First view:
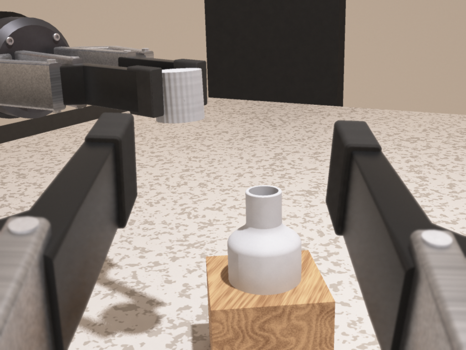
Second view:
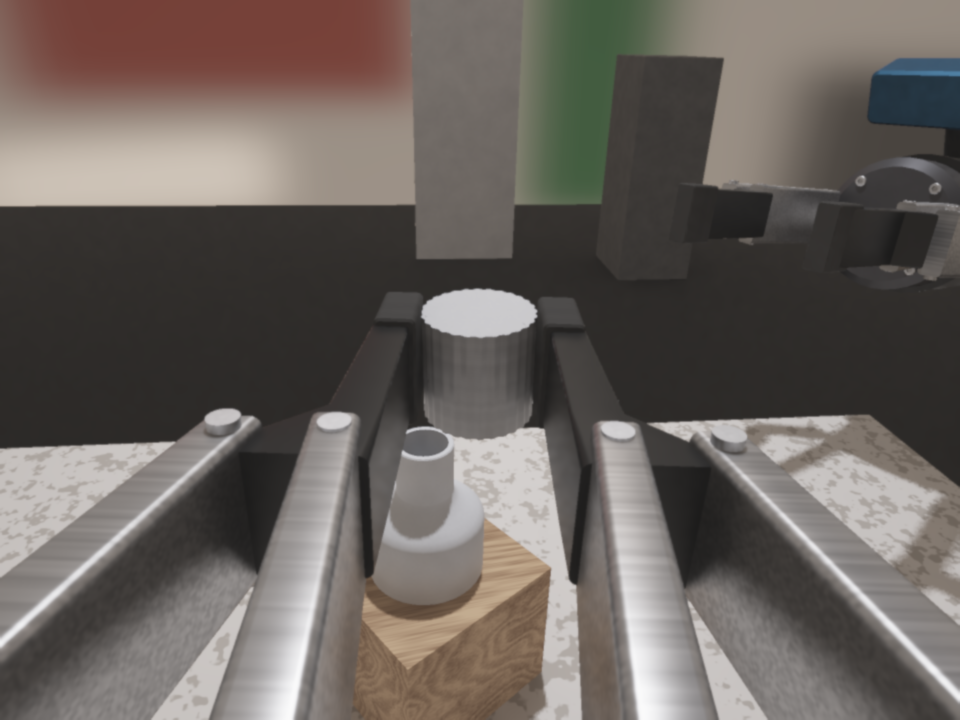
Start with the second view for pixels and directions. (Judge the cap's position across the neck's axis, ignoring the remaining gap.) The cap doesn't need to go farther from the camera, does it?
Yes, it does.

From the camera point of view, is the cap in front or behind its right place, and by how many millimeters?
In front, 42 mm

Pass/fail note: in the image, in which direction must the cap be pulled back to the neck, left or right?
Left

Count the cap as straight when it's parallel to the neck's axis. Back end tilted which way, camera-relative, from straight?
Toward the camera.

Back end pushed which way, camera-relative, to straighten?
Away from the camera.
